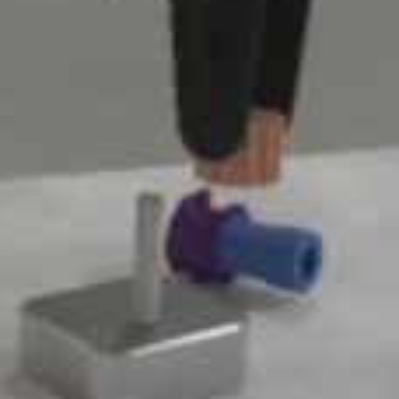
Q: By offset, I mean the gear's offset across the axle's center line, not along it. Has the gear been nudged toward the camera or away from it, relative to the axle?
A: Toward it
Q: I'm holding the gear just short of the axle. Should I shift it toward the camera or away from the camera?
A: I should shift it away from the camera.
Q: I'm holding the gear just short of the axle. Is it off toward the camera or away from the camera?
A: It's off toward the camera.
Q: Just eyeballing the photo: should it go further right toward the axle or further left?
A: It should go further left.
